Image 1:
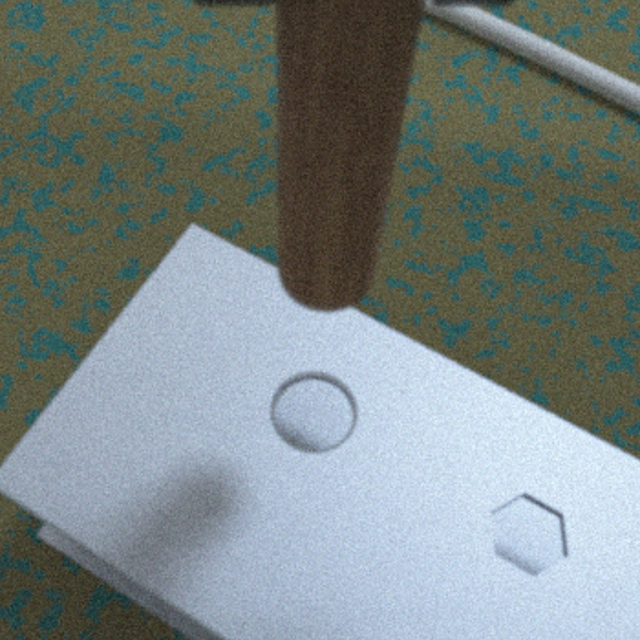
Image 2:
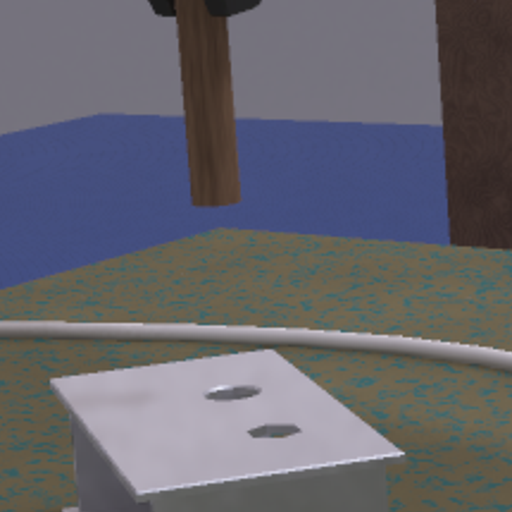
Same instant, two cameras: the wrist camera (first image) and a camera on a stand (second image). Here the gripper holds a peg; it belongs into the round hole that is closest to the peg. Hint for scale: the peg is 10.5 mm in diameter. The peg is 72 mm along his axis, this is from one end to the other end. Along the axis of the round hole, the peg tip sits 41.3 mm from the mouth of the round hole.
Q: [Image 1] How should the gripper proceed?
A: It's lined up and straight, so guide it straight in.
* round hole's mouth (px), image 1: (313, 411)
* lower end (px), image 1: (326, 269)
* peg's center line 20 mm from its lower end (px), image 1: (336, 153)
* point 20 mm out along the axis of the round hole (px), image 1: (319, 353)
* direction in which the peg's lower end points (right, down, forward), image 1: [0.00, 0.48, 0.88]
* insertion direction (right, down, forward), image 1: [0.00, 0.48, 0.88]
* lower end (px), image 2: (216, 202)
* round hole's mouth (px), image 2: (231, 392)
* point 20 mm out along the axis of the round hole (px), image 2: (224, 301)
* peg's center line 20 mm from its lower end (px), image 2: (208, 108)
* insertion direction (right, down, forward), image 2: [0.08, 0.98, 0.19]
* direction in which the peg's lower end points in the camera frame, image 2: [0.08, 0.98, 0.19]
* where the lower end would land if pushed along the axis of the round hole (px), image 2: (231, 392)
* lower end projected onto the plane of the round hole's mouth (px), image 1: (313, 411)
